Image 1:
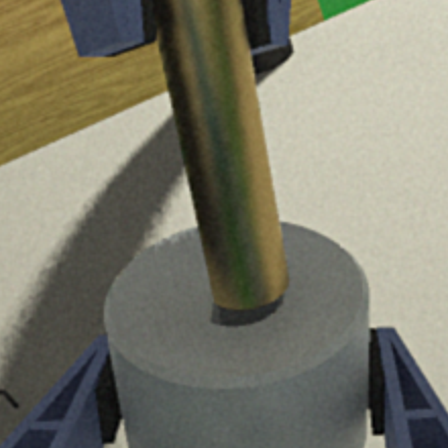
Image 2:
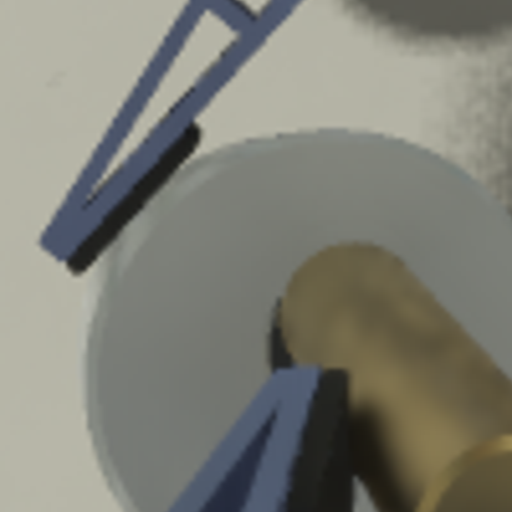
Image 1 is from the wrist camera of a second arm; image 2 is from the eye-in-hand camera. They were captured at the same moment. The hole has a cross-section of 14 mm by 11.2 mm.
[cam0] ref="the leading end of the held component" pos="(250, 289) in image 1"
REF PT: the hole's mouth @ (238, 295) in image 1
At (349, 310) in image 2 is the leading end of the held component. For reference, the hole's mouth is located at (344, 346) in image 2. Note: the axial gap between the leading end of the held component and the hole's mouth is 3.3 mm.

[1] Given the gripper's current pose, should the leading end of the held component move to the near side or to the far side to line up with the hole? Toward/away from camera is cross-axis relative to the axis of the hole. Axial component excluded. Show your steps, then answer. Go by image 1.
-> Leading end at (250, 289), hole at (238, 295)
Gap along the axis ≈ 3.3 mm
Pushed straight in, it lands at (251, 305)
Its miss has a component of 11.2 px to the near side
Scale that way ≈ 3.82 px/mm
Offset = 11.2 / 3.82 = 2.9 mm
So: Far side
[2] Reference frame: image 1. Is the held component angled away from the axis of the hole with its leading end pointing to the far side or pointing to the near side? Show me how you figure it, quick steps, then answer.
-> Leading end at (250, 289)
30 mm back along its center line: (216, 117)
If it were straight, that would be at (238, 124)
The difference has a component of 10.8 px to the far side
At about 3.05 px/mm, that's 10.8 / 3.05 = 3.5 mm
Its back end leans asin(3.5 / 30) = 7° that way, so its leading end points to the near side
So: Near side
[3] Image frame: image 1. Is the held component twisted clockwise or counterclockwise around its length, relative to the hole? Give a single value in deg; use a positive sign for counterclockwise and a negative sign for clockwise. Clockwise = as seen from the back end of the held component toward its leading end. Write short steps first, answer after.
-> Across its leading end, its midline runs from (226, 287) to (275, 292)
Matched to the hole, that would run from (223, 293) to (277, 286)
So it's rolled about 22° clockwise
So: -22
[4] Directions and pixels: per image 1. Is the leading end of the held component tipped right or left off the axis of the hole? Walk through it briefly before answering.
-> Leading end at (250, 289)
30 mm back along its center line: (216, 117)
If it were straight, that would be at (238, 124)
The difference has a component of 21.2 px left
At about 6.9 px/mm, that's 21.2 / 6.9 = 3.1 mm
Its back end leans asin(3.1 / 30) = 6° that way, so its leading end points right
So: Right
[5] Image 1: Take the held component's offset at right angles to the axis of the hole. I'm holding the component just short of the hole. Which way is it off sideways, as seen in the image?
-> Right.
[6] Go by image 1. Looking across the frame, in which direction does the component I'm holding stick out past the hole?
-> To the right.
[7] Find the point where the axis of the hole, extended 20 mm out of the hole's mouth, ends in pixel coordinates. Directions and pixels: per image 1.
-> (229, 193)
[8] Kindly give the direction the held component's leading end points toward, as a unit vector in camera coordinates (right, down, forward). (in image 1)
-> [0.13, 0.91, 0.40]
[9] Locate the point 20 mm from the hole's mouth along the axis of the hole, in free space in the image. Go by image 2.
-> (378, 365)
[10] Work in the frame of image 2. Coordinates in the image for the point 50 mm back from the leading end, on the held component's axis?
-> (462, 467)
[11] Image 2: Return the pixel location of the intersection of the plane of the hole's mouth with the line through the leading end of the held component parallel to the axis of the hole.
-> (344, 308)
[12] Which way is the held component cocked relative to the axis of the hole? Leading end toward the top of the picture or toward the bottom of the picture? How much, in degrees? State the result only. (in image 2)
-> Up, 9°
